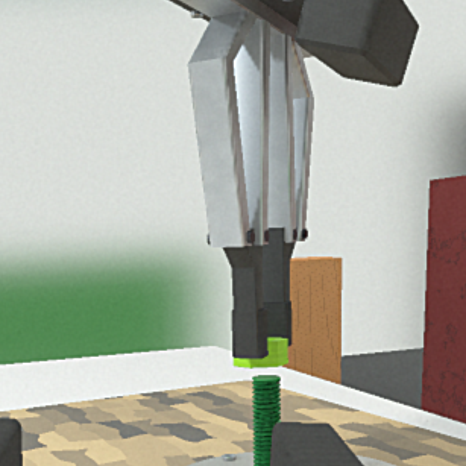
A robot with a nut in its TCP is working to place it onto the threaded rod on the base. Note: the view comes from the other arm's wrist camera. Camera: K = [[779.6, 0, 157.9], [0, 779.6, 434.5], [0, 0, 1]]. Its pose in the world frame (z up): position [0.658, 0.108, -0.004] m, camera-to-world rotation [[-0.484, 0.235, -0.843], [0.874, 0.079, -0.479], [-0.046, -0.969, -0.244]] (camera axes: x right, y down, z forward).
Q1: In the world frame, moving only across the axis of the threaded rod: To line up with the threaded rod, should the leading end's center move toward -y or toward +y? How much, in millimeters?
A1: 4 mm +y
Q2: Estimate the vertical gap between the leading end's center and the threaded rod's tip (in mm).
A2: 4
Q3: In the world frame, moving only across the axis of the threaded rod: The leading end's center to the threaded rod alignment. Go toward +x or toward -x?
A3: +x
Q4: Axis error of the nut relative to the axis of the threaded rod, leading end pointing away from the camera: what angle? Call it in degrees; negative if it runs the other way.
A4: -2.4
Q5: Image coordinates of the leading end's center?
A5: (260, 365)
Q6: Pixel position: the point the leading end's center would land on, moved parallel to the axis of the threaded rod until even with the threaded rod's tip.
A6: (260, 375)
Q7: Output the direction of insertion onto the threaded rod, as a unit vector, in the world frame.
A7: [0.00, 0.00, -1.00]
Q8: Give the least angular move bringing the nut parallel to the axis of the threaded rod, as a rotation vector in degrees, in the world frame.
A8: [-1, 2, 0]
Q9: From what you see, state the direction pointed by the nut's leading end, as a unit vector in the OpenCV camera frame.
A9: [0.05, 0.98, 0.20]
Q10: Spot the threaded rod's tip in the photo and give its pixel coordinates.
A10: (266, 377)
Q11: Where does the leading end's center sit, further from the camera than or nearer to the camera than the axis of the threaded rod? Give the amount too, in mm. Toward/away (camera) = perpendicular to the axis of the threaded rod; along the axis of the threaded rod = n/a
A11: Hard to tell from this view: somewhere between 0 mm and 15 mm further. I'd look again from closer, or from another side.
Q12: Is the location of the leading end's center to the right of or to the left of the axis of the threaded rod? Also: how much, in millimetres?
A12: 2 mm left
